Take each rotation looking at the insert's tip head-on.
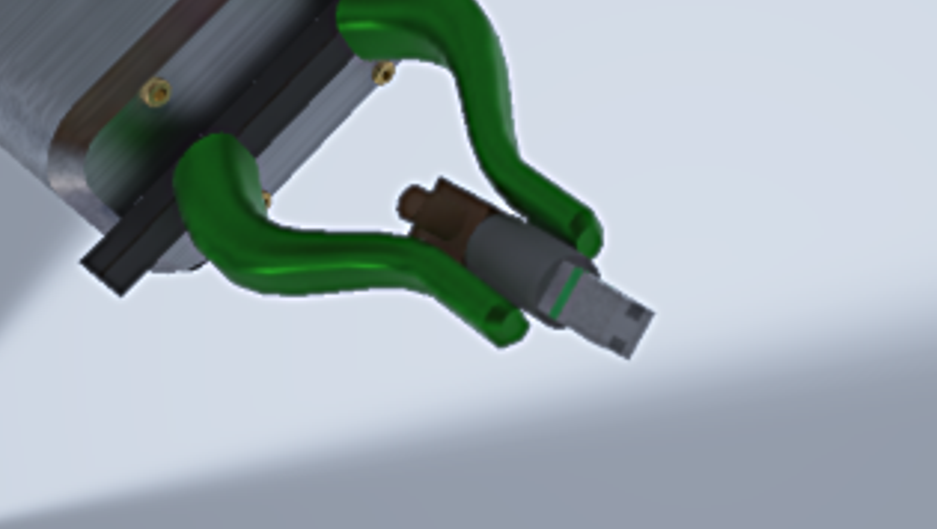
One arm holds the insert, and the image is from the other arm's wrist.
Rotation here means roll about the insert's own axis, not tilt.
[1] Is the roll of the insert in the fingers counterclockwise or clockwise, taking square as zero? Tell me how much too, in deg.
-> 17.4° counterclockwise
